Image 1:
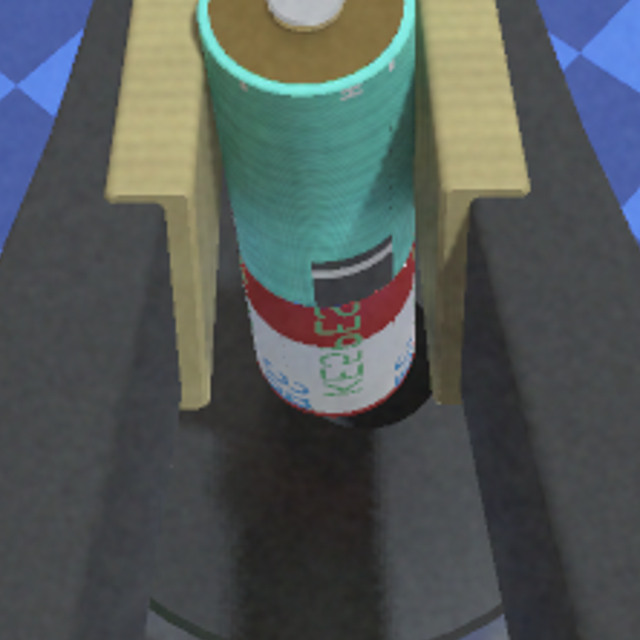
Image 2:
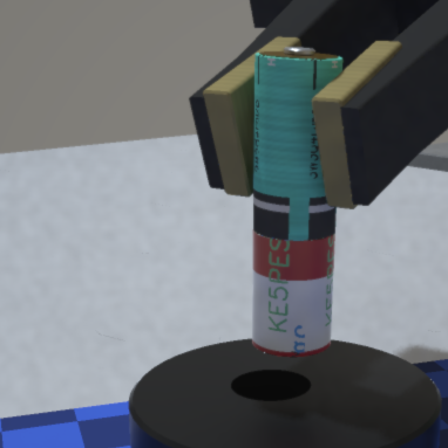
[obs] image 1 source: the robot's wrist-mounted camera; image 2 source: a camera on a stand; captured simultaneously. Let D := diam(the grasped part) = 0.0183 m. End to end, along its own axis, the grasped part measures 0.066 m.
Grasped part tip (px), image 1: (335, 342)
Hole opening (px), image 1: (365, 354)
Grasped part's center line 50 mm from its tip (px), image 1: (314, 102)
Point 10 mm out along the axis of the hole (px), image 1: (365, 318)
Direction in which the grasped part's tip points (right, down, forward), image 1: [0.06, 0.63, 0.78]
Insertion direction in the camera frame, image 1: [0.03, 0.61, 0.79]
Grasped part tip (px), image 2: (291, 342)
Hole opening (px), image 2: (271, 384)
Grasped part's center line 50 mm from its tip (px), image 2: (297, 127)
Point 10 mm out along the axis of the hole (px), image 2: (271, 344)
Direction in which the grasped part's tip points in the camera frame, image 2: [-0.05, 0.94, 0.33]
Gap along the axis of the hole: 10.2 mm
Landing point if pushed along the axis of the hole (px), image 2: (290, 383)
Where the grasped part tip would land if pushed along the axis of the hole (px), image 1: (335, 378)

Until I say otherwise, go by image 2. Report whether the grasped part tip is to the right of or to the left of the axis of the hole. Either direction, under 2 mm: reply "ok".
Right

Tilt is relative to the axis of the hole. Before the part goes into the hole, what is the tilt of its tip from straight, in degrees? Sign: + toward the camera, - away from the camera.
-2°

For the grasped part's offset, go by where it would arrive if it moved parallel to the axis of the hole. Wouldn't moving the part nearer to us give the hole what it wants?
Yes

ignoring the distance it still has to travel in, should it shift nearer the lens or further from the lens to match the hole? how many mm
nearer the lens, 0.9 mm
